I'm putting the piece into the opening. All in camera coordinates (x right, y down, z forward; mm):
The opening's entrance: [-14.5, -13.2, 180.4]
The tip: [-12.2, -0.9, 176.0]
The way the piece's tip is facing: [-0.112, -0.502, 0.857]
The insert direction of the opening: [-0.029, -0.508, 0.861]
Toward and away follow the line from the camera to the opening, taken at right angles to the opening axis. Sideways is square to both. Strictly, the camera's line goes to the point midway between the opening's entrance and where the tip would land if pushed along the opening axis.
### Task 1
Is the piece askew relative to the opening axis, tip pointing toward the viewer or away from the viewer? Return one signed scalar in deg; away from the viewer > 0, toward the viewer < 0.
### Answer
1
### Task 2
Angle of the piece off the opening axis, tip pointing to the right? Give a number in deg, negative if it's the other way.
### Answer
-5
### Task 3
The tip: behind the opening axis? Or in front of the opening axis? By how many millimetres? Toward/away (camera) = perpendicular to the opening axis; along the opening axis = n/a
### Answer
Behind, 8 mm
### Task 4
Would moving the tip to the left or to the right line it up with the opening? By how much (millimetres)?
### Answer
Left, 3 mm
